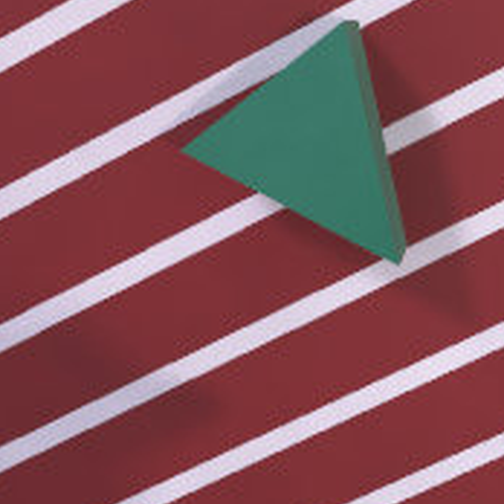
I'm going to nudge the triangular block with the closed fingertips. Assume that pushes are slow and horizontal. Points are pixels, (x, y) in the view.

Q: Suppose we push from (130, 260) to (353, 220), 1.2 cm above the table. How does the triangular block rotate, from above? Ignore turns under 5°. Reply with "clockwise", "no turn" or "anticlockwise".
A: anticlockwise
